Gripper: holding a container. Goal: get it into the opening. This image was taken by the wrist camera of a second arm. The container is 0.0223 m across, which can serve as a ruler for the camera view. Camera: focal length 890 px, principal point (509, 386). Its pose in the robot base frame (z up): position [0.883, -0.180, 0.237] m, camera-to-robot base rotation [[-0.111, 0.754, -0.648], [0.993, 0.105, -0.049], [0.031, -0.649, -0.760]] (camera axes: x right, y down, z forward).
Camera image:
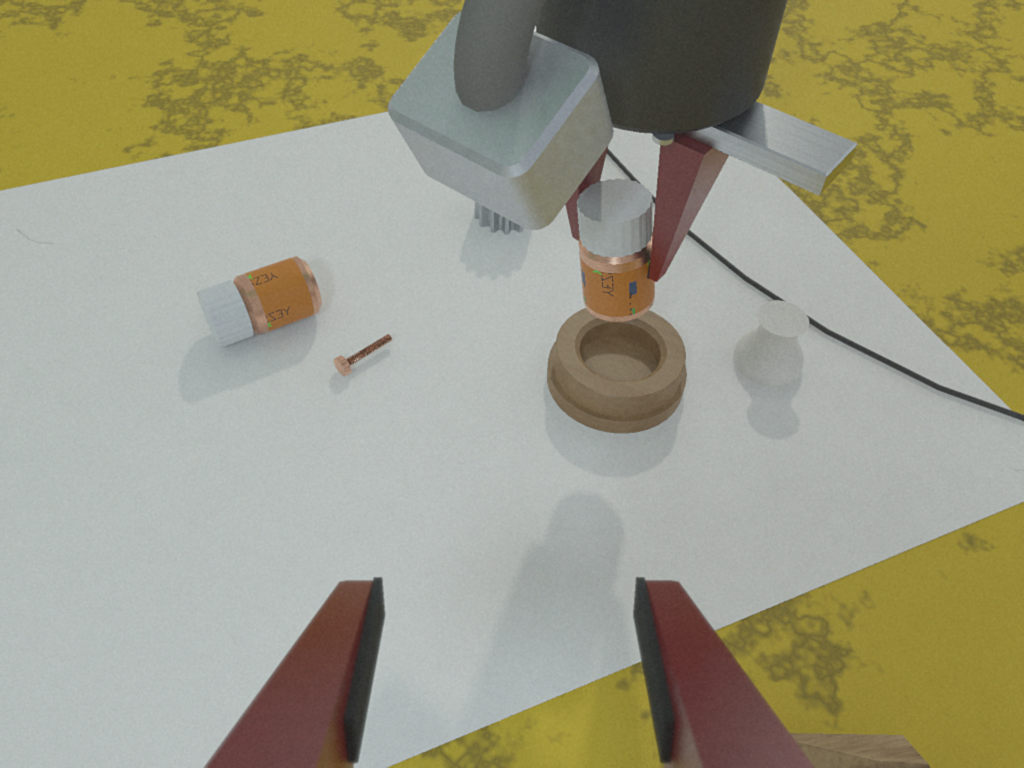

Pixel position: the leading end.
(619, 301)
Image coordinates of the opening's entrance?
(620, 347)
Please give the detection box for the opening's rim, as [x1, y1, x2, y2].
[580, 318, 661, 378]
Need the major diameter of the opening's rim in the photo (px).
82 px
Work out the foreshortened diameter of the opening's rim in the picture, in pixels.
59 px
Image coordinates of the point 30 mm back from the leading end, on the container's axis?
(615, 225)
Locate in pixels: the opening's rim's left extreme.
(580, 340)
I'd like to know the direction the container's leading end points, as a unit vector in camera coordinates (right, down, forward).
[0.13, 0.67, 0.73]
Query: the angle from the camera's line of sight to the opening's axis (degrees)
44°
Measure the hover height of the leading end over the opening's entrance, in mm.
26 mm
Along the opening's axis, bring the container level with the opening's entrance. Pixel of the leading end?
(609, 358)
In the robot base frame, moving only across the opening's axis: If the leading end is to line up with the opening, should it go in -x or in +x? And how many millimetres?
-x, 6 mm
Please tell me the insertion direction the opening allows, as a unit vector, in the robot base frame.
[0.00, 0.00, -1.00]
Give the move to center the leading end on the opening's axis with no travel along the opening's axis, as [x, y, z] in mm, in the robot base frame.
[-5.5, 3.7, 0.0]
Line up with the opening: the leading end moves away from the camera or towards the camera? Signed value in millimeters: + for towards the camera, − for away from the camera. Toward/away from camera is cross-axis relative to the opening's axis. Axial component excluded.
-6
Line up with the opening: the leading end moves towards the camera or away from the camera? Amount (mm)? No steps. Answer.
Away, 6 mm
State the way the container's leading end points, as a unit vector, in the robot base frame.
[0.02, 0.16, -0.99]
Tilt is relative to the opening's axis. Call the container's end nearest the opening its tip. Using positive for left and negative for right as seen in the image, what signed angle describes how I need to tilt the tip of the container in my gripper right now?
9°
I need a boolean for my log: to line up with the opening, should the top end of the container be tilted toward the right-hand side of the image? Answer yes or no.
yes
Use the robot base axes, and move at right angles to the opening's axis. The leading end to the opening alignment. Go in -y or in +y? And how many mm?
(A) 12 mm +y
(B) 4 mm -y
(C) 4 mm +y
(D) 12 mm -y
C
